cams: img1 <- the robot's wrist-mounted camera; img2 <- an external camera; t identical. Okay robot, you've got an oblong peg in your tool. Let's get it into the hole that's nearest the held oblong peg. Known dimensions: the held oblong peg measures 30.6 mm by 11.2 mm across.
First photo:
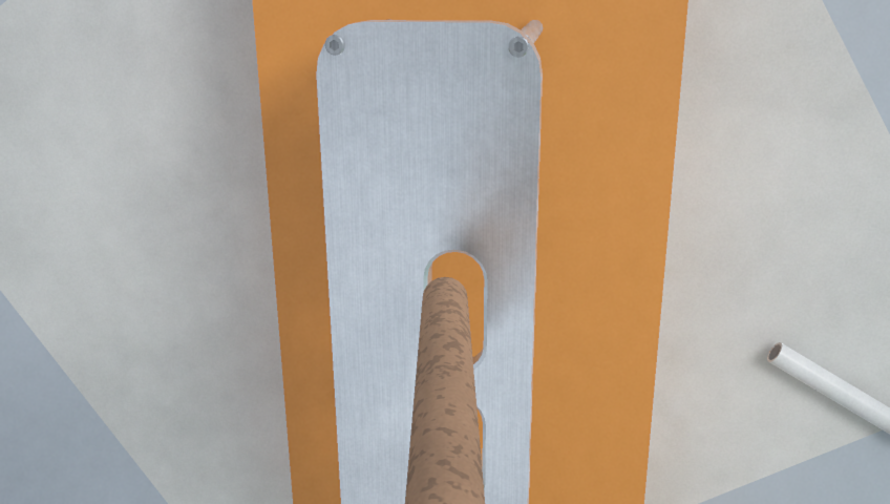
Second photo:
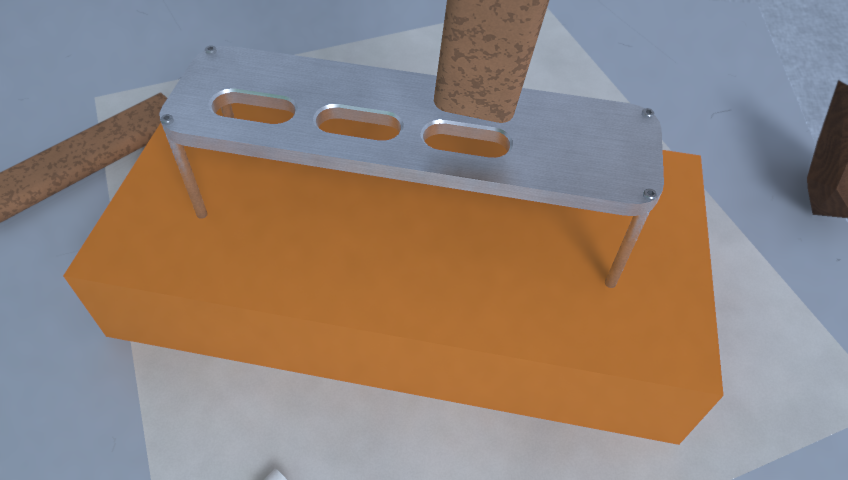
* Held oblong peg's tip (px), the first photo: (445, 335)
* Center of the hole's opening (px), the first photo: (455, 313)
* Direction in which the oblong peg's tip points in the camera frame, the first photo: [0.00, -0.26, 0.97]
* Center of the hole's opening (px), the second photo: (466, 138)
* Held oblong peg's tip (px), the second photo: (474, 105)
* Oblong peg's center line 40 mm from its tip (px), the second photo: (491, 25)
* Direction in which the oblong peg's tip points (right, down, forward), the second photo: [-0.07, 0.46, 0.89]
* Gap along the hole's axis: 17 mm
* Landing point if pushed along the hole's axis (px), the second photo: (470, 138)
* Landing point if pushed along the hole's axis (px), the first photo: (455, 308)

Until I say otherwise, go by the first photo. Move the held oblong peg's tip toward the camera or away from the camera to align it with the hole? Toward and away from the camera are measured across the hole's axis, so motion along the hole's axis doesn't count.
Away

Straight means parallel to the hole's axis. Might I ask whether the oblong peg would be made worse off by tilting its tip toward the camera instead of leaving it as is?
No

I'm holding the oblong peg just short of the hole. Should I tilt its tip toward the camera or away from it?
Toward the camera.

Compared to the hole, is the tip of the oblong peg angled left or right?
Left.
